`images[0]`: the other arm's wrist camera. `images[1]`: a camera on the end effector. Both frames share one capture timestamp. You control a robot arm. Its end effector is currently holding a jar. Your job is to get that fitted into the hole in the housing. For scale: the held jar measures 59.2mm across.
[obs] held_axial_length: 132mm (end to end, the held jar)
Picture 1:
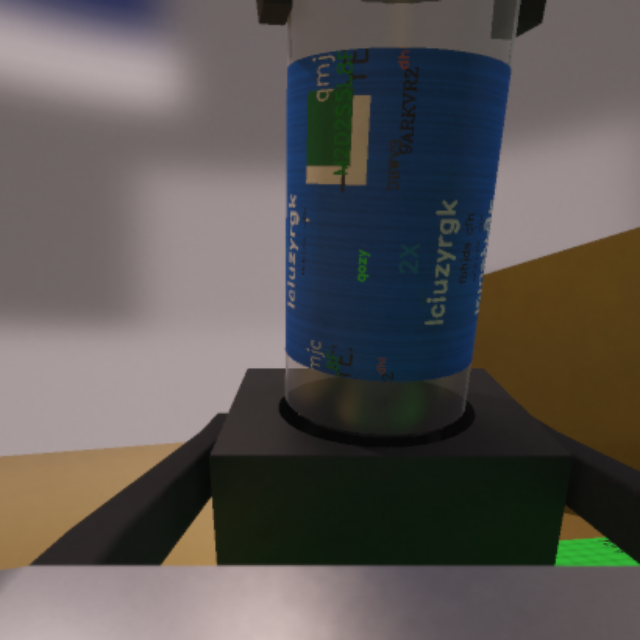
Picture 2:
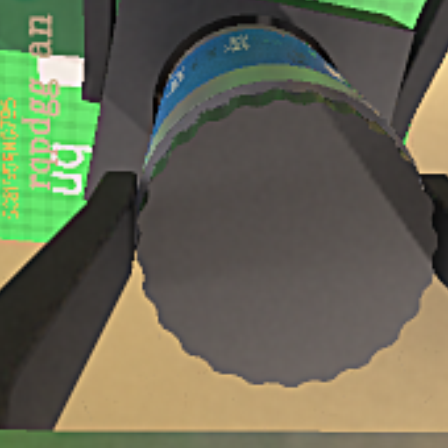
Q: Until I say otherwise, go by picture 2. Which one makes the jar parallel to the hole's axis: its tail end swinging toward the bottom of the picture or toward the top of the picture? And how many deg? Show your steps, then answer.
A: Leading end at (250, 112)
50 mm back along its center line: (259, 146)
If it were straight, that would be at (262, 154)
The difference has a component of 7.3 px toward the top of the picture
At about 3.46 px/mm, that's 7.3 / 3.46 = 2.1 mm
Its tail end leans asin(2.1 / 50) = 2° that way, so its leading end points toward the bottom of the picture
Answer: Down, 2°
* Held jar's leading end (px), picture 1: (373, 400)
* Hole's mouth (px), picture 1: (374, 404)
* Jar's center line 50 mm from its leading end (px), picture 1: (384, 247)
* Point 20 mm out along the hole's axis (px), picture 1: (377, 347)
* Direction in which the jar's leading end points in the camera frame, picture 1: [-0.03, 0.94, 0.34]
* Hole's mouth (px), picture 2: (248, 110)
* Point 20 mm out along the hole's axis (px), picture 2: (252, 125)
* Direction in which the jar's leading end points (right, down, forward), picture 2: [0.01, -0.18, 0.98]
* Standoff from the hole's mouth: 1.6 mm
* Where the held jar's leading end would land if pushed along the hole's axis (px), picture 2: (249, 111)
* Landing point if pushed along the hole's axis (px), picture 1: (373, 404)
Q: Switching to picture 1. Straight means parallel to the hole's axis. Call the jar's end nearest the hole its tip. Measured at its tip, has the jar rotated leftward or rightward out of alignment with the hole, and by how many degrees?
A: Leftward, 2°
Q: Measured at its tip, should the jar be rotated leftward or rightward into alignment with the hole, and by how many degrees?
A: Rightward, 2°
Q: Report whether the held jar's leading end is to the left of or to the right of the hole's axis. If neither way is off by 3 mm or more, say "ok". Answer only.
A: ok
